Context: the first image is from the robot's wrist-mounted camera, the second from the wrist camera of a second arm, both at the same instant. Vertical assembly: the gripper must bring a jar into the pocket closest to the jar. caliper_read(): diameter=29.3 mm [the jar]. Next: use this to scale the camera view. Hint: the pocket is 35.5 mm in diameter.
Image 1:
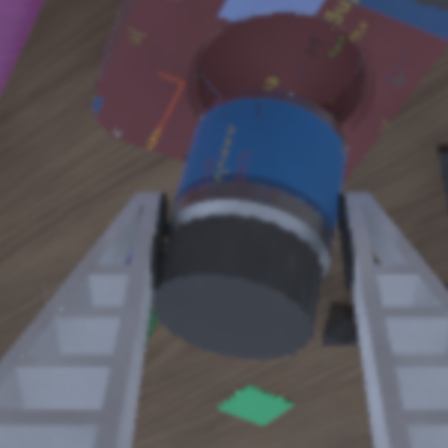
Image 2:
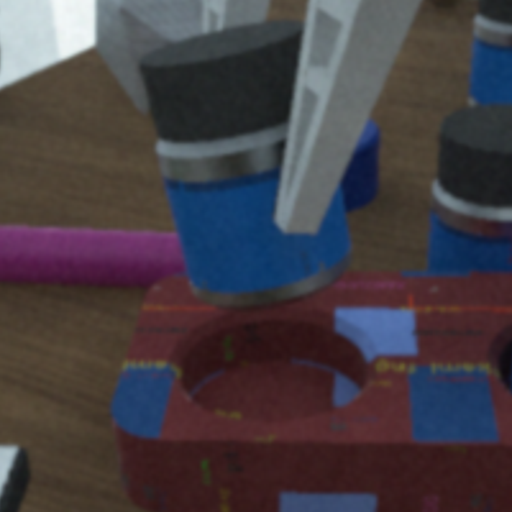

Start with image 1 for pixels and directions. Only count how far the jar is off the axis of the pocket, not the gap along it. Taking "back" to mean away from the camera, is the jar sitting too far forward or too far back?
too far forward

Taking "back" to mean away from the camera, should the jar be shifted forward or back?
back

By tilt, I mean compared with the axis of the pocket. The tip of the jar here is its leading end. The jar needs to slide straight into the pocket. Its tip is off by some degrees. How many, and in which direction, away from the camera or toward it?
6 degrees, toward the camera.

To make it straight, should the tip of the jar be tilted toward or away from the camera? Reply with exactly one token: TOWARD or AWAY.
AWAY

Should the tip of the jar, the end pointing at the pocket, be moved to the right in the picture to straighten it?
No

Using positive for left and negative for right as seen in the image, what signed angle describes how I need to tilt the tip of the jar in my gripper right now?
11°

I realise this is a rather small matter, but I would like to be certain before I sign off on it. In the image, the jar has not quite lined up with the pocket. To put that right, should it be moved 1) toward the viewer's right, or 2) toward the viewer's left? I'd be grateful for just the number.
1
